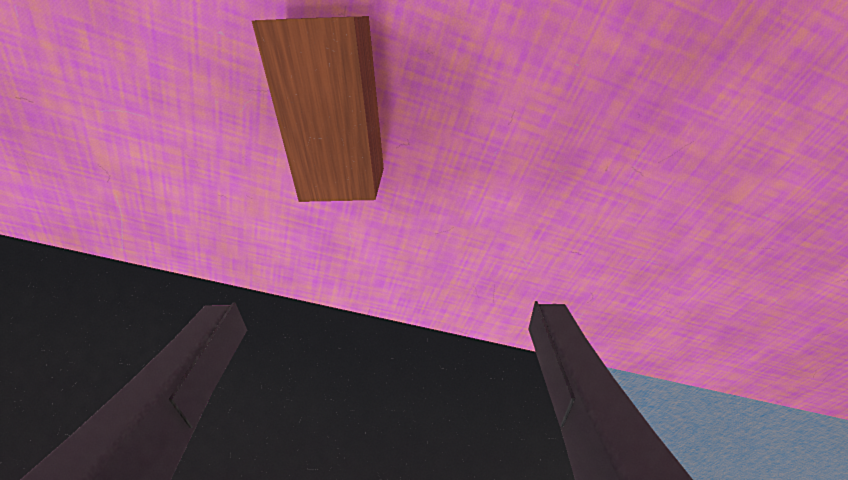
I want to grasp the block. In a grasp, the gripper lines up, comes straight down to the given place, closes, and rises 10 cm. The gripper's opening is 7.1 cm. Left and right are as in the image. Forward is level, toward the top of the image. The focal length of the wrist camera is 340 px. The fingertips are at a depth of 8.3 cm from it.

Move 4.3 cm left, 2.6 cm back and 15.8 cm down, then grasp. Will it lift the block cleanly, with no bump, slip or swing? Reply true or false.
true

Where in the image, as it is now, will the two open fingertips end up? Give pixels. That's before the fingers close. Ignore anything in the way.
(294, 169) and (400, 168)
